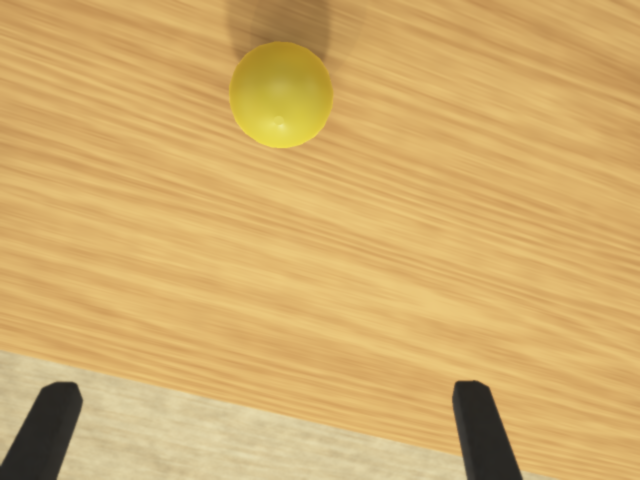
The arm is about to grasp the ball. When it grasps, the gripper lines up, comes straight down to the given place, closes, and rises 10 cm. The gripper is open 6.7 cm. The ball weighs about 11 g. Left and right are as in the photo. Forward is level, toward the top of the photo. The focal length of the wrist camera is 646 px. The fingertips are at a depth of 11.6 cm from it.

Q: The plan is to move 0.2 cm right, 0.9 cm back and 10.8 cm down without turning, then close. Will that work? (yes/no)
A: no
